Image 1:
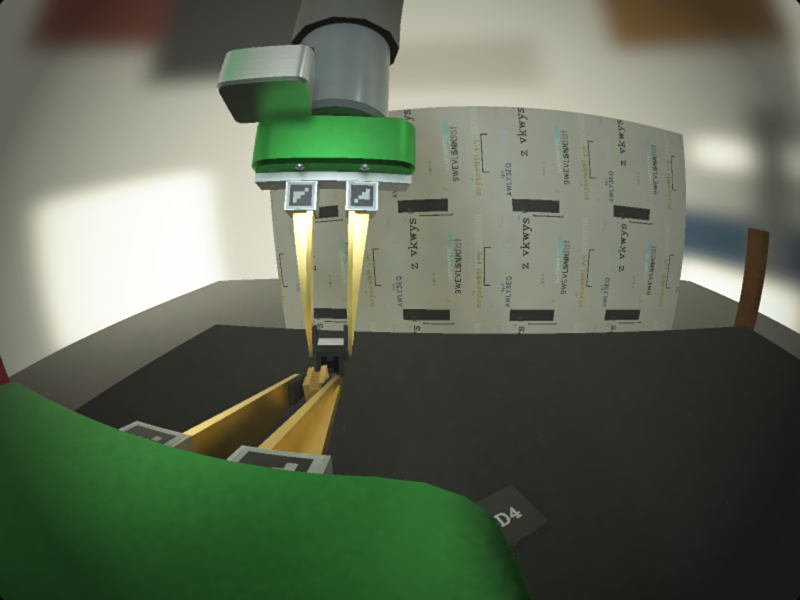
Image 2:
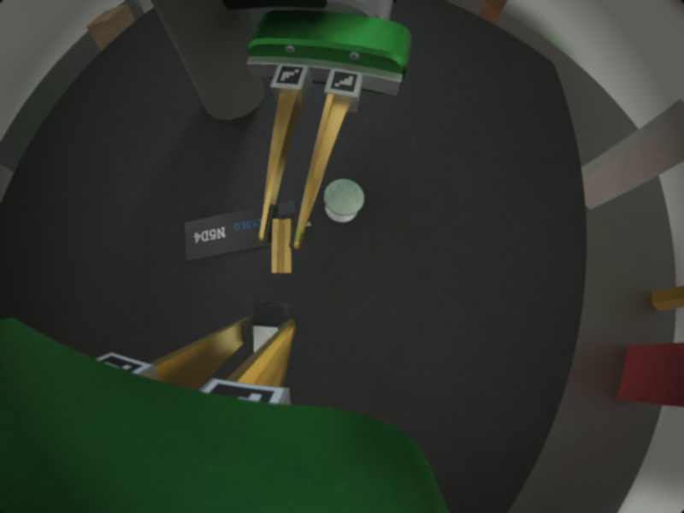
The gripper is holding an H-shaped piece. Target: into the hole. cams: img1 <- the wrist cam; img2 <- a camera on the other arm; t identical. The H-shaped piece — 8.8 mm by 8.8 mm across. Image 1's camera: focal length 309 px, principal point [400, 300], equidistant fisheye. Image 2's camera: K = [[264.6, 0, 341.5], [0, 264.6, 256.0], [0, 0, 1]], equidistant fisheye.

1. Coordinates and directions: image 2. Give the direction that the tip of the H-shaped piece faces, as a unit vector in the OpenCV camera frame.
[-0.01, 1.00, 0.00]
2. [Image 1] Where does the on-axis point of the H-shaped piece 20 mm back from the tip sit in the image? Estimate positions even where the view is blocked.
[316, 389]
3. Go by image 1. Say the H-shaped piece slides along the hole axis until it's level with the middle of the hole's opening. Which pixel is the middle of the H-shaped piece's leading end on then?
[321, 363]
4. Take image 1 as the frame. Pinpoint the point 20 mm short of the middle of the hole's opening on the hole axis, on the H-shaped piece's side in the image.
[328, 379]
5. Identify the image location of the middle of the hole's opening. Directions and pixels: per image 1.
[330, 364]
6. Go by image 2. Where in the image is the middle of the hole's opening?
[272, 303]
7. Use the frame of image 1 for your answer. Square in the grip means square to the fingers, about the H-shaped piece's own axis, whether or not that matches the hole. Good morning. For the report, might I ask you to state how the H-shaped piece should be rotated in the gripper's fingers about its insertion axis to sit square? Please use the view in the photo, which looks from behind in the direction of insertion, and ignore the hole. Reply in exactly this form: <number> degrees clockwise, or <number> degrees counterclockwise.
7 degrees clockwise
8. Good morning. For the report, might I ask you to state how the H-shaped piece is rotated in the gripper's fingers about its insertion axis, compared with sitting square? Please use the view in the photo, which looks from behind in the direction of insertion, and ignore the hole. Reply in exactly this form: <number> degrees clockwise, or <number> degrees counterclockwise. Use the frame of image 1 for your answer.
7 degrees counterclockwise
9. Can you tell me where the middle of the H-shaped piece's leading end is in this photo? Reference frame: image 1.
[319, 375]
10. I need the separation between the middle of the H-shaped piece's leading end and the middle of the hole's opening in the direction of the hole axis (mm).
16 mm
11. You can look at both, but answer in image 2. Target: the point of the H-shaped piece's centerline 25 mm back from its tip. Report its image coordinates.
[282, 222]
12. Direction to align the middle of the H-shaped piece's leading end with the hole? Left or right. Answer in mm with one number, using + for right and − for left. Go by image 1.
5
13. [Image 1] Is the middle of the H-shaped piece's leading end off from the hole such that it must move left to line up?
No
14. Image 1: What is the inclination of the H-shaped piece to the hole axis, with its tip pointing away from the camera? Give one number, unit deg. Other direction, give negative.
6
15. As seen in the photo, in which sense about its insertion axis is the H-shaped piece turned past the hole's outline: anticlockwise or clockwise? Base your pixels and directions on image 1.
anticlockwise
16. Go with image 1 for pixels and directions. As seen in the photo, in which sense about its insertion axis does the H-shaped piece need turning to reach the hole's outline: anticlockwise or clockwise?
clockwise
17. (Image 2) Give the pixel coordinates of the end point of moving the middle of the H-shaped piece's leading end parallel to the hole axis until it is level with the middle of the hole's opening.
[280, 304]
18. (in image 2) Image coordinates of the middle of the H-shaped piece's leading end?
[281, 272]
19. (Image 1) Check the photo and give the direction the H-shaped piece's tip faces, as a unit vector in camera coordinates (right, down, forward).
[-0.19, -0.05, 0.98]
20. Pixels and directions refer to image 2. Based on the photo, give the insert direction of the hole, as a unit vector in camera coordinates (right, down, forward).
[-0.02, 0.99, -0.10]
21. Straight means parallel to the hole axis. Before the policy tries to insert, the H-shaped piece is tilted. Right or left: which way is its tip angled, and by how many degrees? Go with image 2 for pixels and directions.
Right, 2 degrees
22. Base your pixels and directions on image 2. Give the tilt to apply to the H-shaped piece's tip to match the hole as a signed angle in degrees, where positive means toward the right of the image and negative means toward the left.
-2°
